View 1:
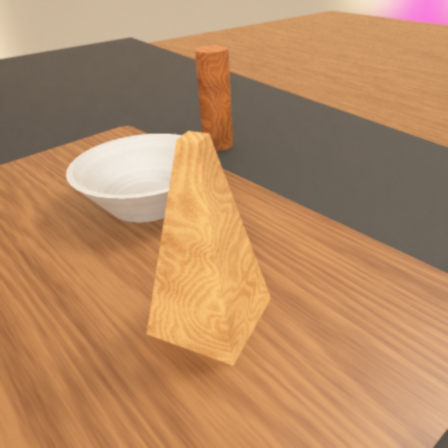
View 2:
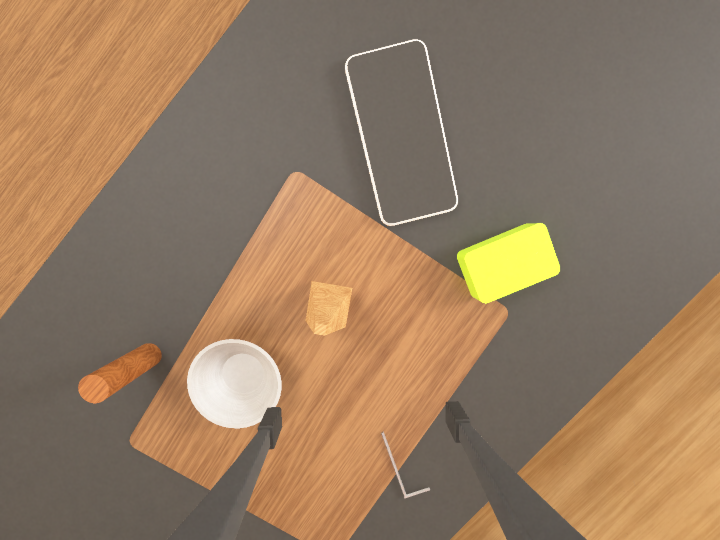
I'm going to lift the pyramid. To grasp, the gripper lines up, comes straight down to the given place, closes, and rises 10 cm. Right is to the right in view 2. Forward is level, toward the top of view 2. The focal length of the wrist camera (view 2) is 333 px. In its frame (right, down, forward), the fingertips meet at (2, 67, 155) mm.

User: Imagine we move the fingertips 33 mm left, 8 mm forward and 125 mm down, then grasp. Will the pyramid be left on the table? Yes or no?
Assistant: No
